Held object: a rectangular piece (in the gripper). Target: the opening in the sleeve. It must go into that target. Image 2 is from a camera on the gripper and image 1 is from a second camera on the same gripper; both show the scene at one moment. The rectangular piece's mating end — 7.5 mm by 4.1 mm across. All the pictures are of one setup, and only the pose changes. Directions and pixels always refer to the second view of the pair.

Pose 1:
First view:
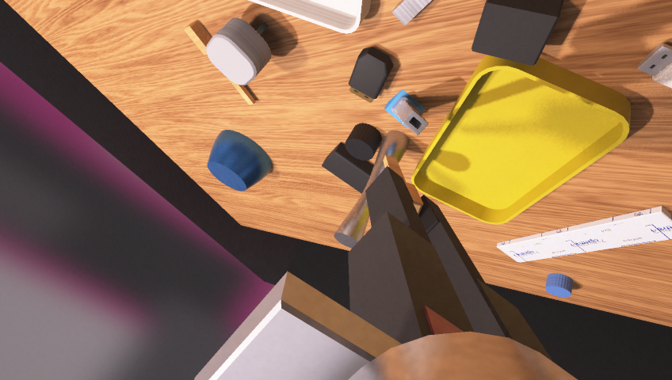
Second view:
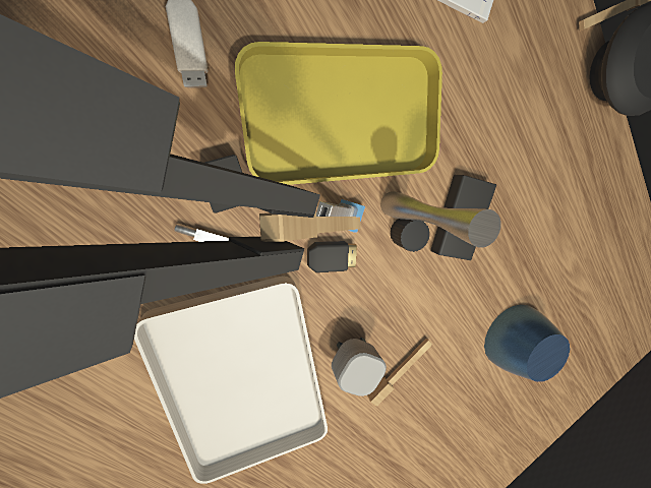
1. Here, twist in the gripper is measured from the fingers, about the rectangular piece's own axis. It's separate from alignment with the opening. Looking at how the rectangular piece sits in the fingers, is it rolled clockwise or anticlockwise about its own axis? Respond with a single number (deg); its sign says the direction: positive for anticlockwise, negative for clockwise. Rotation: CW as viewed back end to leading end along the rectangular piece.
+21
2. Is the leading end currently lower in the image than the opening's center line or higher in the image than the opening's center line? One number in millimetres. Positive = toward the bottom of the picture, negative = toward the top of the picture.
+4.5
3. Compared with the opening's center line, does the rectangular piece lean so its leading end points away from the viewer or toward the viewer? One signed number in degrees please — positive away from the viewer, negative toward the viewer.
-2
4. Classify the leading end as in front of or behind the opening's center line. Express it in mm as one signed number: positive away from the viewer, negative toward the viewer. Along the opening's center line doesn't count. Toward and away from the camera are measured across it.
-27.0

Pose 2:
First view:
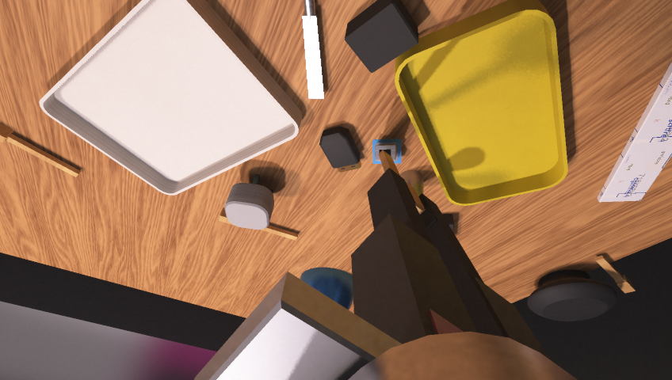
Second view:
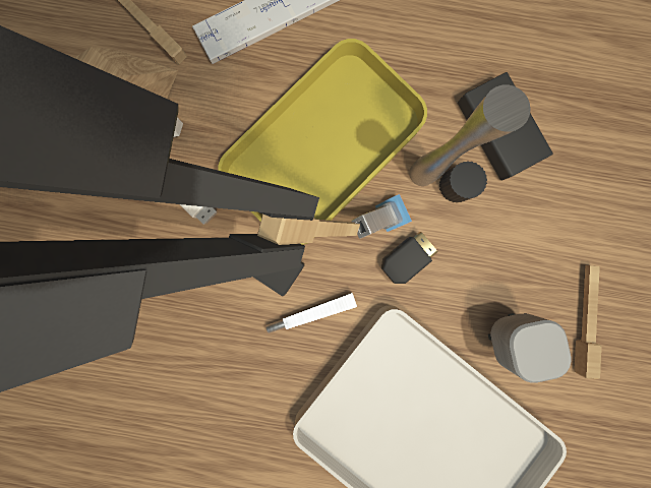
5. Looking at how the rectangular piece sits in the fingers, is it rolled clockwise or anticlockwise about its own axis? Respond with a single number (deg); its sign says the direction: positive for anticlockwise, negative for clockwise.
0
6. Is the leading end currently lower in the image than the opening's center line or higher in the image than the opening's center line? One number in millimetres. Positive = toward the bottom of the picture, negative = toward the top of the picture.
-0.1
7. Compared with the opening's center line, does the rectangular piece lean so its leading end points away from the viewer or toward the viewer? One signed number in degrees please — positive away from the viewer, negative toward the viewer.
+15
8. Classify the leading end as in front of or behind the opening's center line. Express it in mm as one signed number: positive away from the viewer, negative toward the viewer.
-1.5

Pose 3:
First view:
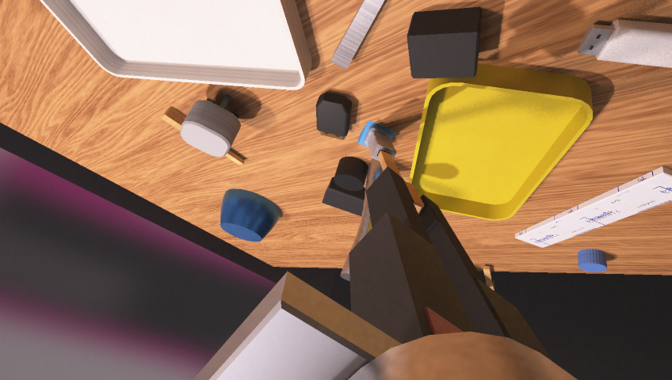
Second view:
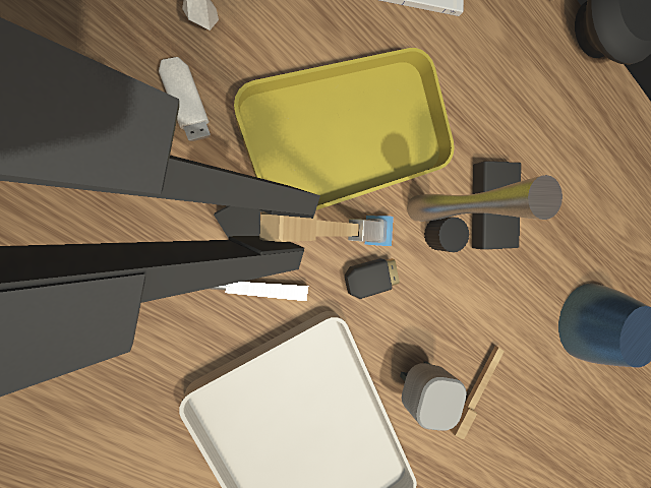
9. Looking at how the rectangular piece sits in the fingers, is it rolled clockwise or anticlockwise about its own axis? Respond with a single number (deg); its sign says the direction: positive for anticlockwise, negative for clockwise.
+16
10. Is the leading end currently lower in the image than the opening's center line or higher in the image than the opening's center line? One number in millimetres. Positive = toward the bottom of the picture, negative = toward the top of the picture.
-0.1
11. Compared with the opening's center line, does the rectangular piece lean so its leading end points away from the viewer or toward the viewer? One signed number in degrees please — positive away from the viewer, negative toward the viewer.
0
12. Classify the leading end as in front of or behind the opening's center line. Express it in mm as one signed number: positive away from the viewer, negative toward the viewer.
0.0
